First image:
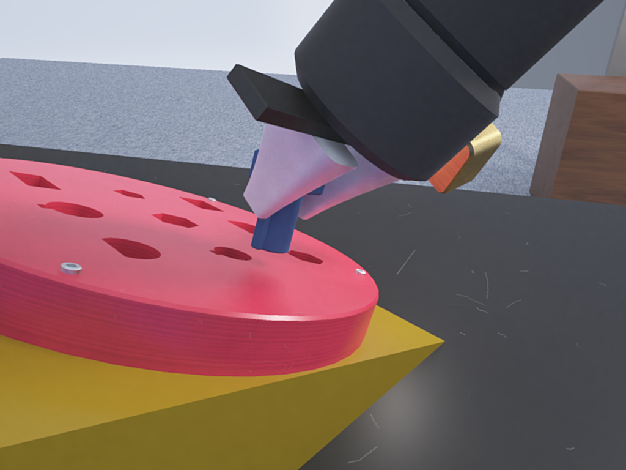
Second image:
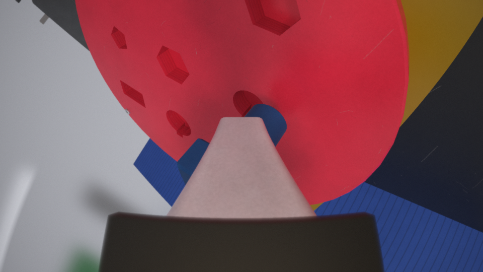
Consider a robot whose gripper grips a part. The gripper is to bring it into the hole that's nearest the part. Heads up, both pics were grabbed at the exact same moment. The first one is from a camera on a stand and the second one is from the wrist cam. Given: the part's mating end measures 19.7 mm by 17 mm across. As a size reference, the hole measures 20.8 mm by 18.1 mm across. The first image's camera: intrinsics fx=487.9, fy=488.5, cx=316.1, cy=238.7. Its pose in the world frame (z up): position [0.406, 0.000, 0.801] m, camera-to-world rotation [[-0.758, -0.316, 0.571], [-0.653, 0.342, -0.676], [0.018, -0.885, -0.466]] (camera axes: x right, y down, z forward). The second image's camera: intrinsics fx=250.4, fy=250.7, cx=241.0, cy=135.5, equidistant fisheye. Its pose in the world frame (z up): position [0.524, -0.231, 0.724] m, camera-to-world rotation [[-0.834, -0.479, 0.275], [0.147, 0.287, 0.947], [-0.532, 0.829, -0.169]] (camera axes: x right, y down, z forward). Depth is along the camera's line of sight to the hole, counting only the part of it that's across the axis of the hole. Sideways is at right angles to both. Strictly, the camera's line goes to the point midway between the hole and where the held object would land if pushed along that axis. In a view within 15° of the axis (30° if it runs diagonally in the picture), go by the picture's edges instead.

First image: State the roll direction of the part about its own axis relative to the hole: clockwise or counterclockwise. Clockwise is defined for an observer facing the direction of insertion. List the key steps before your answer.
Across its leading end, its midline runs from [257, 242] to [283, 253]
Matched to the hole, that would run from [259, 242] to [281, 253]
So it's rolled about 7° counterclockwise
=> counterclockwise
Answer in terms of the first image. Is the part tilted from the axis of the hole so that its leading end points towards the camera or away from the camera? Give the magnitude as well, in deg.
away, 2°
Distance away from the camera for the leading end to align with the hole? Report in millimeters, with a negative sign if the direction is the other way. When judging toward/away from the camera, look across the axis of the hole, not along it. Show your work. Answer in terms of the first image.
The first image: leading end at [270, 247], hole at [233, 253]
The second image: leading end at [269, 119], hole at [248, 106]
Let g be the gap along the axis, d the offset away from the first image's camera, and s the offset to the right in the first image
s ≈ 15.4 mm
In the first image it looks 6.9 mm out along the axis: 0.97 g + 0.24 d - 0.01 s = 6.9
In the second image it looks 9.7 mm across the axis (right is positive): -0.9 d + 0.44 s = 9.7
Solving: g = 8.1 mm, d = -3.2 mm
=> 3.2
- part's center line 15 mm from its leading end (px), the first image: [278, 216]
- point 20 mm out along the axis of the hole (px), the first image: [244, 211]
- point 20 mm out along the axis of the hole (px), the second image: [224, 134]
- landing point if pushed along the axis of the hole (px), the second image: [277, 107]
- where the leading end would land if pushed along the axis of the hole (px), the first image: [265, 264]
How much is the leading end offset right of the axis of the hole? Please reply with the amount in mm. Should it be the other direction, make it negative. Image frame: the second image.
10.3
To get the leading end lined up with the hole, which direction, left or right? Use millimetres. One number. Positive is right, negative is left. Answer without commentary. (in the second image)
-10.3
